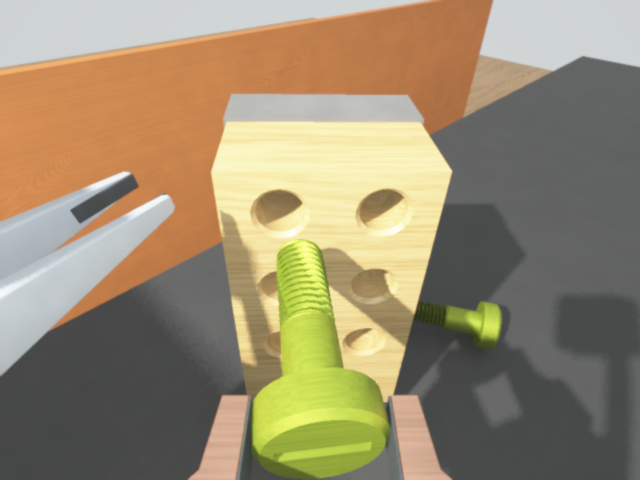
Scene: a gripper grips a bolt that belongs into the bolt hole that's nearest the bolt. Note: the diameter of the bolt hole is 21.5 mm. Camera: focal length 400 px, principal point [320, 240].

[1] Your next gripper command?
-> Swing the bolt's tail end 3° left, pivoting on its tip. Move the bolt 8.0 mm left and 11.8 mm towards the camera. Then slide it straight in.
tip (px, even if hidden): [299, 256]
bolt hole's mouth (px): [280, 214]
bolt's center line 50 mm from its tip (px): [311, 357]
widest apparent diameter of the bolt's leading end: 43 px
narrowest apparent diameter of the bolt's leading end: 32 px
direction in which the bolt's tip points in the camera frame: [-0.12, -0.62, 0.77]
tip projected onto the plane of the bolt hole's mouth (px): [298, 236]
